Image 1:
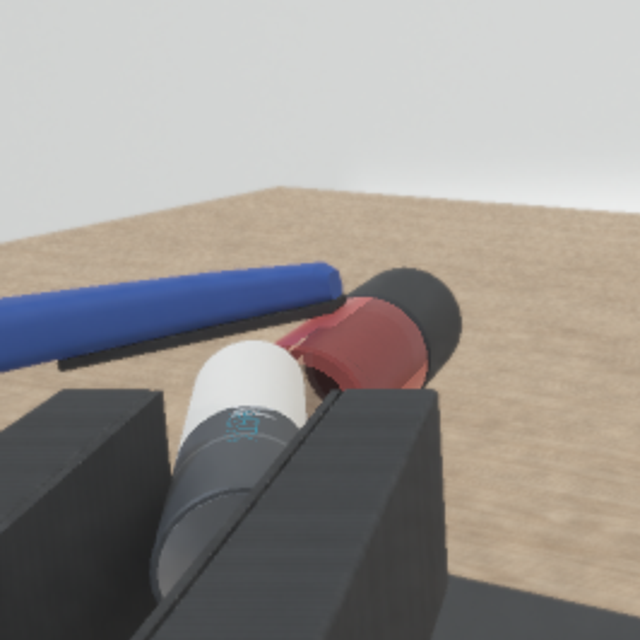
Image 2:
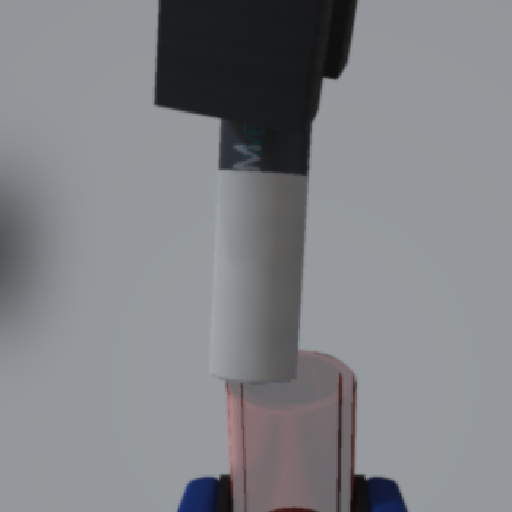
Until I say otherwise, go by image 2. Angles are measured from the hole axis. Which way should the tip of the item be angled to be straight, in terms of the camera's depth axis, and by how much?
Away from the camera, 20.3°
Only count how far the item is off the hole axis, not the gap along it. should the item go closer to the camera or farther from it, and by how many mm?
farther from the camera, 3 mm
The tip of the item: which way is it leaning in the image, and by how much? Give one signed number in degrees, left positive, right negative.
4.2°
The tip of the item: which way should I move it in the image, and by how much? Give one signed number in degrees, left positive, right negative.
-4.2°
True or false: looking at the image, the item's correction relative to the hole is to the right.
True
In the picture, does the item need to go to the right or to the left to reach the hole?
It needs to go to the right.
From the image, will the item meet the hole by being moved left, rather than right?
No
